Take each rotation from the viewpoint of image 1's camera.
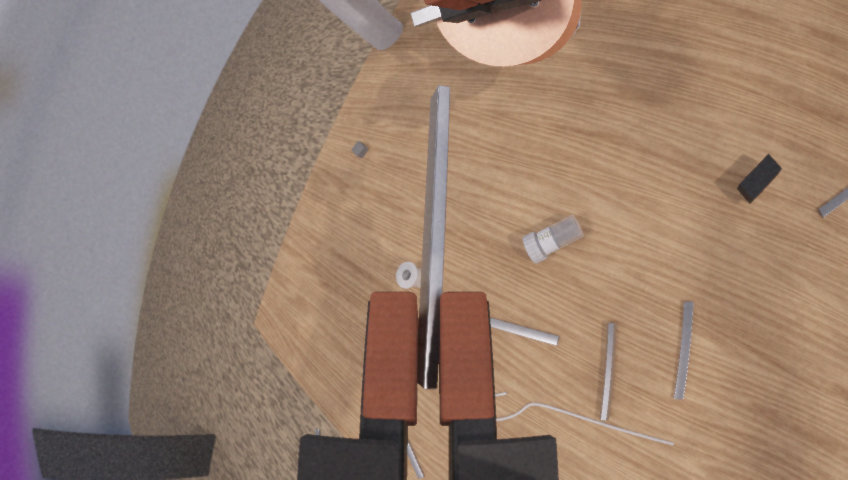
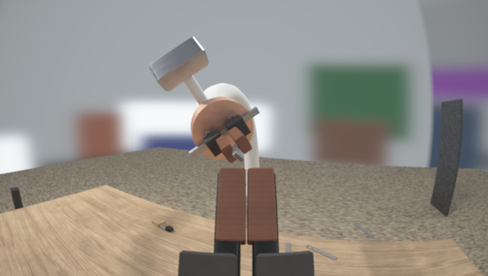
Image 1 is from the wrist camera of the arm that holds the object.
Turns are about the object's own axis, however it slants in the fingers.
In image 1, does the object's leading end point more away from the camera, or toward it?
Away
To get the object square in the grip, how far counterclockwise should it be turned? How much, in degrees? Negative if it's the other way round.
16
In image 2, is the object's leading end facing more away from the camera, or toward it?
Toward
